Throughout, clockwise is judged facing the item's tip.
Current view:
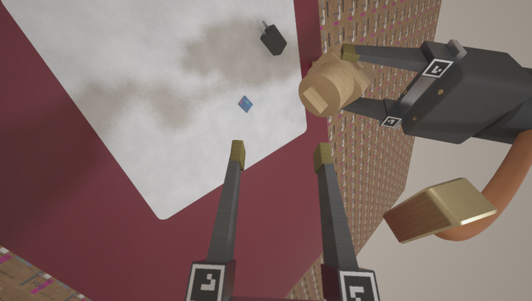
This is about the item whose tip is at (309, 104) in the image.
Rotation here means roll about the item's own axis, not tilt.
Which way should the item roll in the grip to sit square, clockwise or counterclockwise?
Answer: Counterclockwise

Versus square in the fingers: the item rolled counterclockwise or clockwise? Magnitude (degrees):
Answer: Clockwise, 26 degrees
